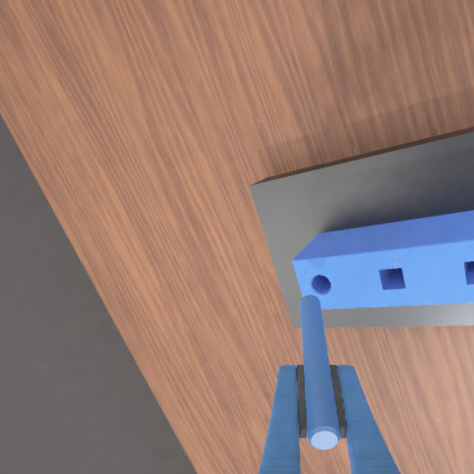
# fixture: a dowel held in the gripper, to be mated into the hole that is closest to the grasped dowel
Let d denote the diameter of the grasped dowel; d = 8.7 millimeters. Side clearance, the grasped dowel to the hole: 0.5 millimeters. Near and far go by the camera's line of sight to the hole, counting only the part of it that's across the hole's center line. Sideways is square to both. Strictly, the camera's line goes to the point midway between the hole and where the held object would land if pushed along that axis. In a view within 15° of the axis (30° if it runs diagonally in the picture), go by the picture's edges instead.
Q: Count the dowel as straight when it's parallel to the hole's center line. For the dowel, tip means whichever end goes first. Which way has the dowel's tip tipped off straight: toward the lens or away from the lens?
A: Away from the lens, by 12°.

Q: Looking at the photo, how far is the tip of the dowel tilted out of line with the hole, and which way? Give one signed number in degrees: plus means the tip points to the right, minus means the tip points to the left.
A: -21°

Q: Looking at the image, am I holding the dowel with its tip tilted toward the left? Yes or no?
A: Yes
